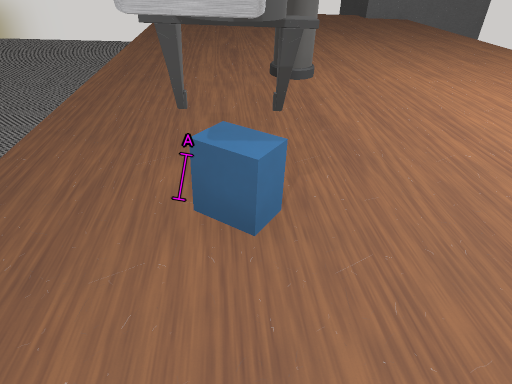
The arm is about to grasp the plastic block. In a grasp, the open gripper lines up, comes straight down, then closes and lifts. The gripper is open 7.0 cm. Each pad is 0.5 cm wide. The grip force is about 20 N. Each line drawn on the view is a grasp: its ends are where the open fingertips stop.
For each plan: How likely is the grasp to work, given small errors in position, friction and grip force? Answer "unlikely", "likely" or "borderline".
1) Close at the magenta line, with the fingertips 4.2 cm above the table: unlikely
